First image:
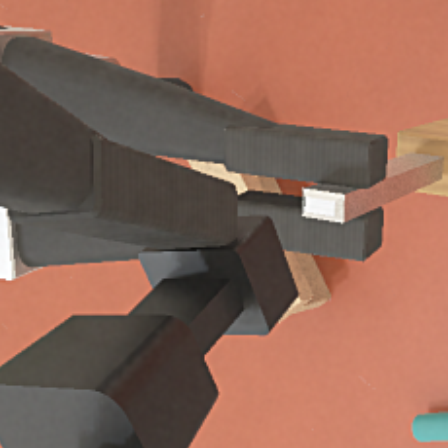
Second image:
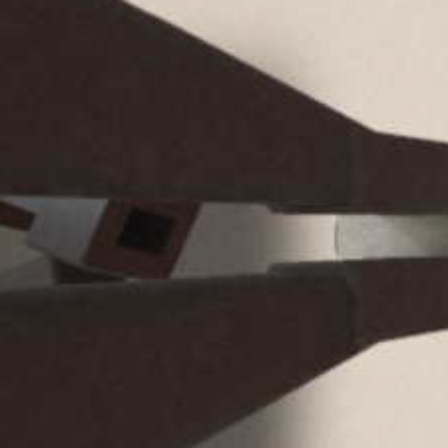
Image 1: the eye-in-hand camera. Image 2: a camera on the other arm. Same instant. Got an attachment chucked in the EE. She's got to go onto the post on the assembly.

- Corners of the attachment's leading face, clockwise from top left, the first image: (173,218), (271,213), (301,297), (207,297)
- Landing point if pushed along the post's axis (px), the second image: (362,228)
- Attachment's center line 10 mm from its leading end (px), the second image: (86,209)
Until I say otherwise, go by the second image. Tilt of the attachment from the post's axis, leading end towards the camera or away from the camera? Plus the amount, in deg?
1° towards
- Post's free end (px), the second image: (347,237)
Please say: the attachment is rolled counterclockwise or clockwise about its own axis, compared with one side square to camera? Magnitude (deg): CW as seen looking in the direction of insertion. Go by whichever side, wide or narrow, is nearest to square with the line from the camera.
4° clockwise
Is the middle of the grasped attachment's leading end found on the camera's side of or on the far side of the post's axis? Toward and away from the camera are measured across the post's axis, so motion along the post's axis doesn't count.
Far side
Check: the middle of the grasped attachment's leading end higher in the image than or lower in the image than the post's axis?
Higher
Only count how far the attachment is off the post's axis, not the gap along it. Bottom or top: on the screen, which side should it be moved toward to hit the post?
bottom
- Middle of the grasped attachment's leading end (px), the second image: (146,232)
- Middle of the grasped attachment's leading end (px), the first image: (237,257)
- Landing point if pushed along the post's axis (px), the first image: (337,215)
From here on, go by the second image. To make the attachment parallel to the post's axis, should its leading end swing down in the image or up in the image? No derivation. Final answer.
Up
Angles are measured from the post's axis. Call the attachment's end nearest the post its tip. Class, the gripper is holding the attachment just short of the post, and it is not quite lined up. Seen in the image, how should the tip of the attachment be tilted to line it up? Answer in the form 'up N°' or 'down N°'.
up 19°
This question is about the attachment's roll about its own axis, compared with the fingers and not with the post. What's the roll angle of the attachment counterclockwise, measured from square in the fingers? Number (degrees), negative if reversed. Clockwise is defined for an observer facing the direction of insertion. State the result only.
-2
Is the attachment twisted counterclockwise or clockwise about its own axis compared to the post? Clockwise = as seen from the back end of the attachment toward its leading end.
Counterclockwise
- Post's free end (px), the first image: (319,206)
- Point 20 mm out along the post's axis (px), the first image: (258,230)
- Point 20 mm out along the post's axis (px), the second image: (203,239)
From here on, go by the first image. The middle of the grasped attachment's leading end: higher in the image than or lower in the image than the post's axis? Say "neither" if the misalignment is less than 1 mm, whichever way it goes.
Lower
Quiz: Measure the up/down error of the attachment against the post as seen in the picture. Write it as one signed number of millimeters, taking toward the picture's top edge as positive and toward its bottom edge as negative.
-2.5 mm
